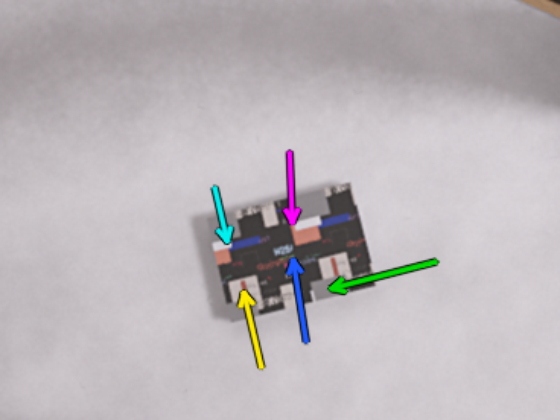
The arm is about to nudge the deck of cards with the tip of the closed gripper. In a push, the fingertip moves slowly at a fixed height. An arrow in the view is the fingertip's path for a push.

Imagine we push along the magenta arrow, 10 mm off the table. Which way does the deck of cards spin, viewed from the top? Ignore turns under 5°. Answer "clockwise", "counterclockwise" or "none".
none
